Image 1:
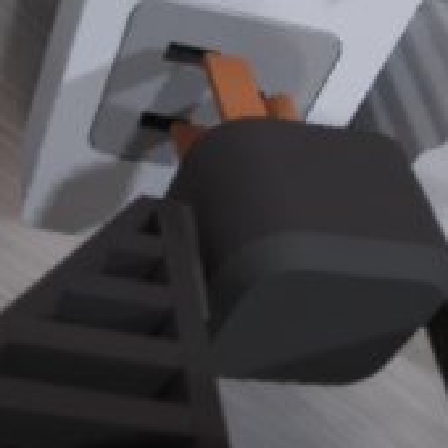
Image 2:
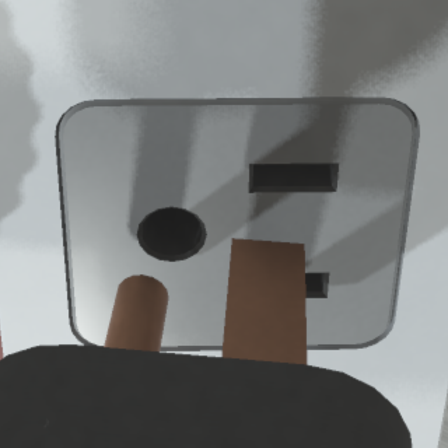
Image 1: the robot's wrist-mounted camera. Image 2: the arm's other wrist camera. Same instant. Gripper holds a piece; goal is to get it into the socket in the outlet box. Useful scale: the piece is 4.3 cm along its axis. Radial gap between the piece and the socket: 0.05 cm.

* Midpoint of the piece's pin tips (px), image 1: (238, 98)
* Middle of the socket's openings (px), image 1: (209, 97)
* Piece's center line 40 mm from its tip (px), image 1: (313, 315)
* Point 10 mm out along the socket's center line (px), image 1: (217, 139)
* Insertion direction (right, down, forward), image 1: [0.00, -0.75, 0.67]
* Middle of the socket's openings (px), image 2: (234, 234)
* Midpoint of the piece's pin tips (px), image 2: (207, 296)
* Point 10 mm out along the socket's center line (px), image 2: (242, 312)
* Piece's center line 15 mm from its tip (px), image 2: (192, 430)
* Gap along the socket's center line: 4.2 mm
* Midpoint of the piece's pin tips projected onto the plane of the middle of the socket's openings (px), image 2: (206, 265)
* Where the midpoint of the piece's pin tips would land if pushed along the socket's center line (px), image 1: (235, 81)
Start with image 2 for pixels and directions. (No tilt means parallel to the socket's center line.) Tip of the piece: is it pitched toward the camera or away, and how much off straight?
Away, 2.3°
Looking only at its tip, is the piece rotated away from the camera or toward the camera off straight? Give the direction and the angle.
Away from the camera, 2.3°
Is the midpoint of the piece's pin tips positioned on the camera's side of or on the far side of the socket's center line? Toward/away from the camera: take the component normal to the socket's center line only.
Far side
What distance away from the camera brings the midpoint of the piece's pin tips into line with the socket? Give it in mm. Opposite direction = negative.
-3.5
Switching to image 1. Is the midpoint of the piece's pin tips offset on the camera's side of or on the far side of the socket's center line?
Camera's side
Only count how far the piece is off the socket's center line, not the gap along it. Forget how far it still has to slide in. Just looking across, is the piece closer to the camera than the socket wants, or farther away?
closer
